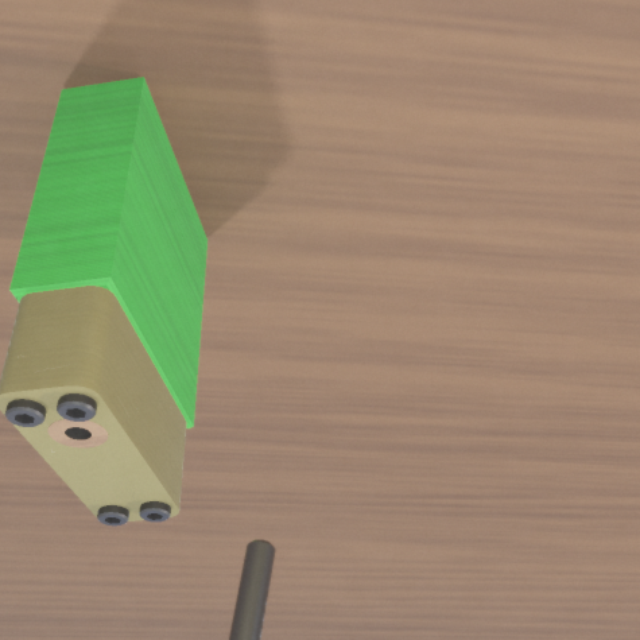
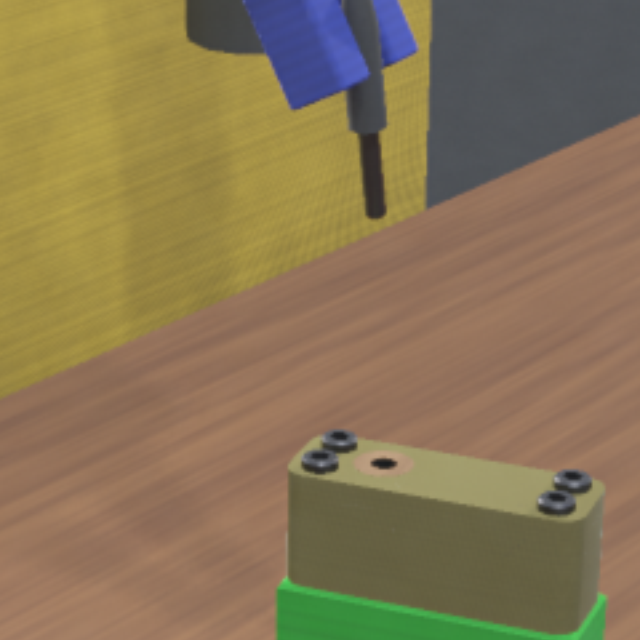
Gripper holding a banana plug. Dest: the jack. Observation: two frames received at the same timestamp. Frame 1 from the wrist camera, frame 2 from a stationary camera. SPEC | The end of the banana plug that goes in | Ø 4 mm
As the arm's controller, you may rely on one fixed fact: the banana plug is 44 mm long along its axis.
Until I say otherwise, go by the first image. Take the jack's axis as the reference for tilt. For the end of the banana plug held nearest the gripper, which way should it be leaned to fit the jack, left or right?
right

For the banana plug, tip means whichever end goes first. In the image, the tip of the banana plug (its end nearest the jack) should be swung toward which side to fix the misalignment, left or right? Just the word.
left

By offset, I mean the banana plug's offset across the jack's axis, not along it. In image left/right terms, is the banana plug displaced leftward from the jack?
No

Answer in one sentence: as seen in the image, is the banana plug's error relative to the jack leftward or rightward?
Its error is rightward.

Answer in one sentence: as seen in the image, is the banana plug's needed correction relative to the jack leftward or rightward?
Its needed correction is leftward.

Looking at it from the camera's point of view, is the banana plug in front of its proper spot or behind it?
front

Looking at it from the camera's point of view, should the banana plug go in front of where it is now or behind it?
behind
